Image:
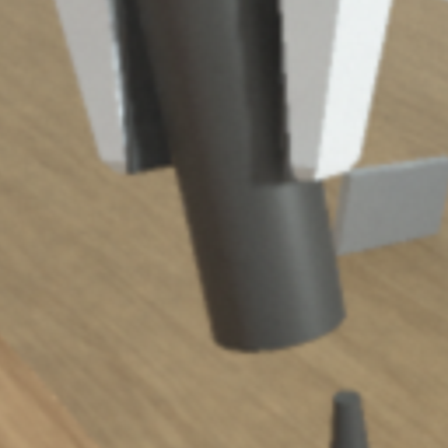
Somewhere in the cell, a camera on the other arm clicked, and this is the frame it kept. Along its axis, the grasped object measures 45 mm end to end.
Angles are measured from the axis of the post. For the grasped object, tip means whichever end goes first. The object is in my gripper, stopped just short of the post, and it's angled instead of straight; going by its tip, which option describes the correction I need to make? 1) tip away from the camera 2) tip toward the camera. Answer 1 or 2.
1

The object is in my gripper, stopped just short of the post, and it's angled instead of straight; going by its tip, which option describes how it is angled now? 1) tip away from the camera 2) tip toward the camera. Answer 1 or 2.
2

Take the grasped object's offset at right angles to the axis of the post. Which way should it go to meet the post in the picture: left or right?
Right

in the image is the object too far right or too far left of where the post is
too far left

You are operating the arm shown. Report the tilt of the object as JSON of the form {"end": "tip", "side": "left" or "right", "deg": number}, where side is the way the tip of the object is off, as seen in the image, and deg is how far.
{"end": "tip", "side": "right", "deg": 6.8}

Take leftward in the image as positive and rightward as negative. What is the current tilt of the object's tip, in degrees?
-6.8°

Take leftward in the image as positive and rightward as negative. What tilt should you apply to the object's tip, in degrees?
6.8°
